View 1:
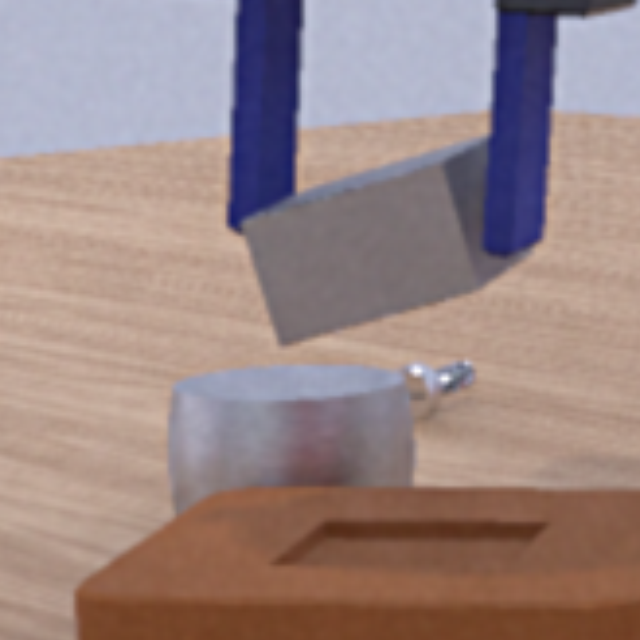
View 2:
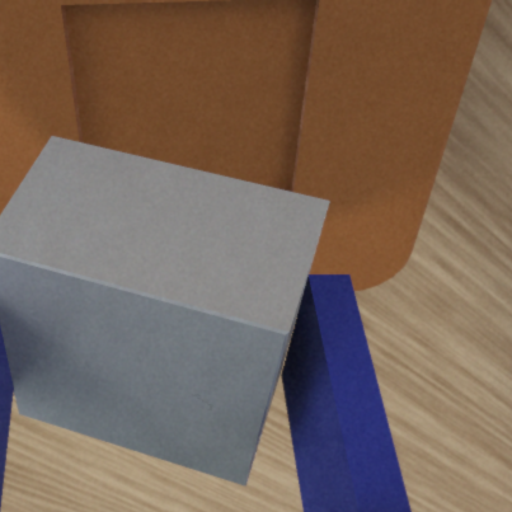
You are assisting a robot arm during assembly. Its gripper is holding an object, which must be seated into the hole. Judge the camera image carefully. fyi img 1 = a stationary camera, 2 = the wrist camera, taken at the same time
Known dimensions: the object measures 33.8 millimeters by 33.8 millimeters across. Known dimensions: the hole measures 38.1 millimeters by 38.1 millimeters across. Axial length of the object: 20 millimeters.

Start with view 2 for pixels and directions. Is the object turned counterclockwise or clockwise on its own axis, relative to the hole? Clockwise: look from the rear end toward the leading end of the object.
clockwise
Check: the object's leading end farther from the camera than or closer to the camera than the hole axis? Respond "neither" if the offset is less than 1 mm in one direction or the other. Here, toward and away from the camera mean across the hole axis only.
closer
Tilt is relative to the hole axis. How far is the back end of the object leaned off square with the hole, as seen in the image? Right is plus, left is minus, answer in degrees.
-15.4°
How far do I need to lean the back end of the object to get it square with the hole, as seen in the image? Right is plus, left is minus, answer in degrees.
15.4°
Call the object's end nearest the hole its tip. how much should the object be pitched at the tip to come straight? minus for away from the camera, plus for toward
-2.5°
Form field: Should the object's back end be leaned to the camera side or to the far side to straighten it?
The back end should be leaned 2.5° to the camera side.
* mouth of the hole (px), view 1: (412, 543)
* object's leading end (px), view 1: (409, 300)
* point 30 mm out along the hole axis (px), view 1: (406, 355)
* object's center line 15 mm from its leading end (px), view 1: (380, 208)
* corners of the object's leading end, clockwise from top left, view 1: (279, 348), (343, 308), (535, 253), (479, 291)
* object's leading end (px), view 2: (178, 265)
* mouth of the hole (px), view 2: (188, 115)
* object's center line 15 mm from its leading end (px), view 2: (141, 349)
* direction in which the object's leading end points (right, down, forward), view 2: [0.35, -0.78, 0.52]
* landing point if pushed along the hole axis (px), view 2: (188, 101)
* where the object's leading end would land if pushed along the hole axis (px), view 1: (416, 540)
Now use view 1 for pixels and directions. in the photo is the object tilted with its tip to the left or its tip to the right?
right
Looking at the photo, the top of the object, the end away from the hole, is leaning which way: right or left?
left
